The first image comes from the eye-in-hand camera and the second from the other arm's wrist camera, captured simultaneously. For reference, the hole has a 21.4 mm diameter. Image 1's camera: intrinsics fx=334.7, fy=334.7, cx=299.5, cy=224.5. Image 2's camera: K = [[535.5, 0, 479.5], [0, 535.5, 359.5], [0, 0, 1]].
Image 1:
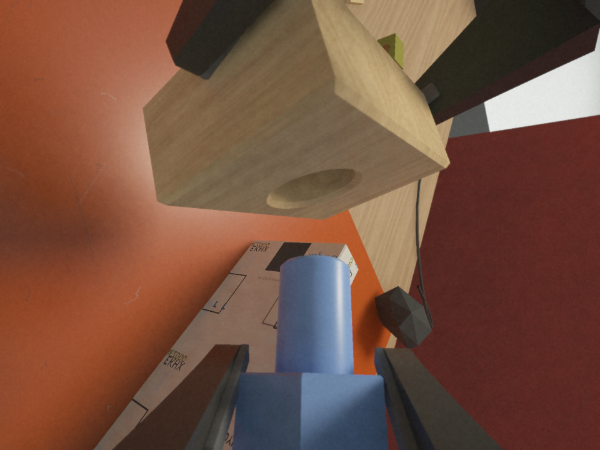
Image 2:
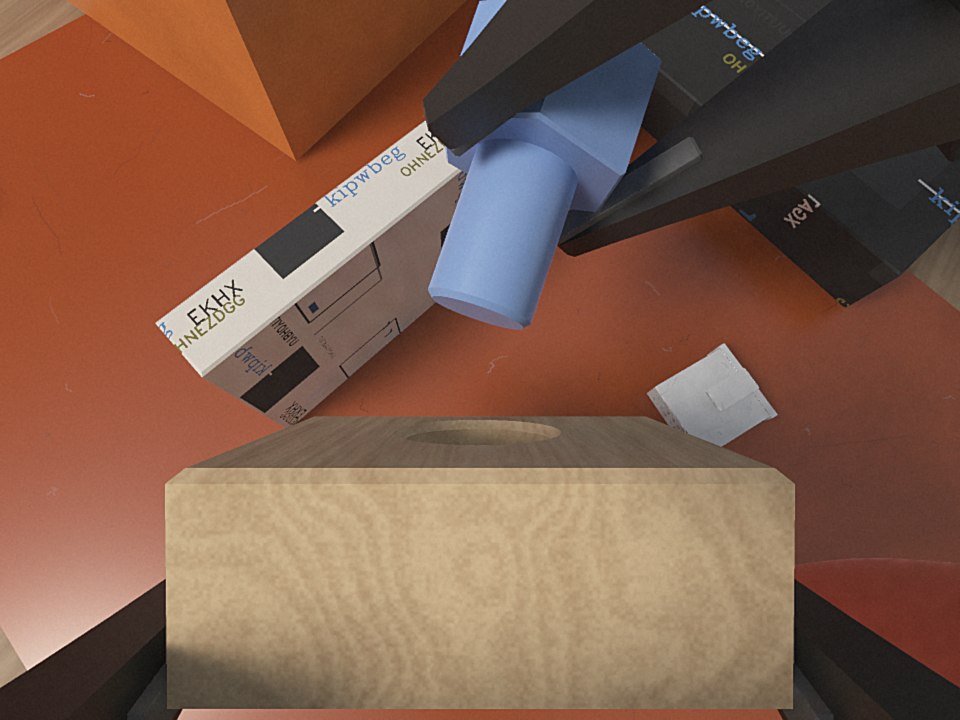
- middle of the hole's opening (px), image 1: (314, 190)
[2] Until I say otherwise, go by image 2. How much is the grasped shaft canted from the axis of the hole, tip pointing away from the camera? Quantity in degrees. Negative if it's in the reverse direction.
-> -5
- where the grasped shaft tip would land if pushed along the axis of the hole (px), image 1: (297, 199)
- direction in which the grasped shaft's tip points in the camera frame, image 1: [0.02, -0.91, 0.42]
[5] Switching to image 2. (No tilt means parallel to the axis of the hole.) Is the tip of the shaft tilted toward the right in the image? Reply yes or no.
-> no
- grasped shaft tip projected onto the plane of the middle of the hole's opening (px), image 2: (477, 425)
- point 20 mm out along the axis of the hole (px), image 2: (477, 292)
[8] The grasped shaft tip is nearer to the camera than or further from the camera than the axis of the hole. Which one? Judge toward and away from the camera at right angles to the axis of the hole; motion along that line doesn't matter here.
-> further
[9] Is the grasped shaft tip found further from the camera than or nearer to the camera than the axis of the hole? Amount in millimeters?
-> 6 mm further
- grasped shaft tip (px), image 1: (314, 265)
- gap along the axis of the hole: 17 mm
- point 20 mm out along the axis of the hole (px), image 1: (336, 270)
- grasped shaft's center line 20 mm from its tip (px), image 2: (517, 193)
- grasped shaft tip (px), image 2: (477, 313)
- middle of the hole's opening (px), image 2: (477, 430)
